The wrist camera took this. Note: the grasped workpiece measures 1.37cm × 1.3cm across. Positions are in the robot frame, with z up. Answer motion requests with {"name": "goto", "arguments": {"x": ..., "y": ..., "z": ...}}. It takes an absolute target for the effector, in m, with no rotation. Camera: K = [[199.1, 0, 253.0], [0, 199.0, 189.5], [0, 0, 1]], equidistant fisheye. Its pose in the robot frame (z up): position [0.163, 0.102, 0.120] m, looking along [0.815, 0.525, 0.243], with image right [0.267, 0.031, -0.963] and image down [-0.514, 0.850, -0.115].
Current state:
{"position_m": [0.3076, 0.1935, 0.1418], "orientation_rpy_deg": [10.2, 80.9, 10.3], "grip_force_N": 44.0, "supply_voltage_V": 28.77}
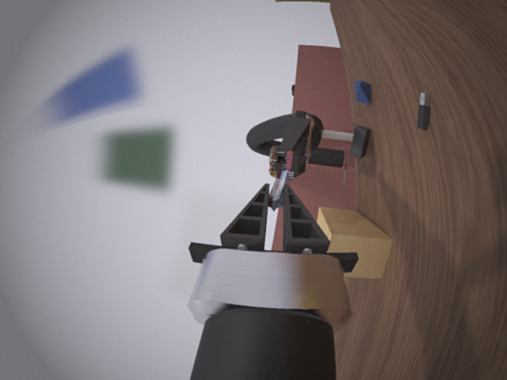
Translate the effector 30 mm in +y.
{"name": "goto", "arguments": {"x": 0.3076, "y": 0.2235, "z": 0.1418}}
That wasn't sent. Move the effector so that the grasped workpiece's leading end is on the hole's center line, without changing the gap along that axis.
{"name": "goto", "arguments": {"x": 0.3072, "y": 0.1874, "z": 0.1441}}
